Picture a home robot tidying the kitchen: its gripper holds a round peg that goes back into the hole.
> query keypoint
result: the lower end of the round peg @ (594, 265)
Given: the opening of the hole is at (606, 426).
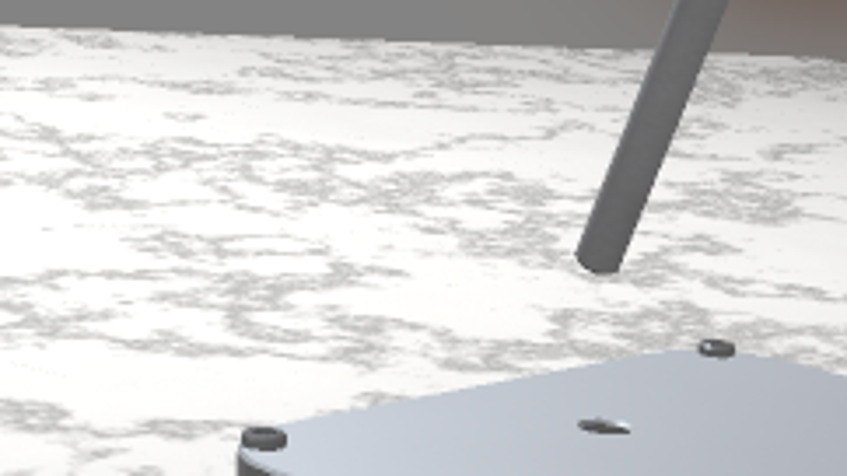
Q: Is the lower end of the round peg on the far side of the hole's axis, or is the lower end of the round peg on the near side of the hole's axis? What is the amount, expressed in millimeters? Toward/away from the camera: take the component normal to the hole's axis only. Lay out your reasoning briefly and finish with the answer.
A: Bottom at (594, 265), hole at (606, 426)
Gap along the axis ≈ 17.2 mm
Pushed straight in, it lands at (583, 420)
Its miss has a component of 4.4 px to the far side
Scale that way ≈ 2.3 px/mm
Offset = 4.4 / 2.3 = 1.9 mm
Answer: 1.9 mm to the far side

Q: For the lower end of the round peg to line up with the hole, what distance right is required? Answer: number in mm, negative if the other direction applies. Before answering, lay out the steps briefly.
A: Bottom at (594, 265), hole at (606, 426)
Gap along the axis ≈ 17.2 mm
Pushed straight in, it lands at (583, 420)
Its miss has a component of 23.2 px left
Scale that way ≈ 9.18 px/mm
Offset = 23.2 / 9.18 = 2.5 mm
Answer: +2.5

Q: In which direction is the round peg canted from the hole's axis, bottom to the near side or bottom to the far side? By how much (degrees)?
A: 14 deg to the far side

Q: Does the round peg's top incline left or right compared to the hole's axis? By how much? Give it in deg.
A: 16 deg right
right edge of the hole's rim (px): (631, 428)
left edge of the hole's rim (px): (580, 424)
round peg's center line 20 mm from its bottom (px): (661, 101)
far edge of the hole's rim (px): (606, 420)
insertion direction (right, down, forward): [-0.09, 0.96, 0.27]
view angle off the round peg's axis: 66 deg
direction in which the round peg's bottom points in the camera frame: [-0.37, 0.80, 0.46]
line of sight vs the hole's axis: 75 deg
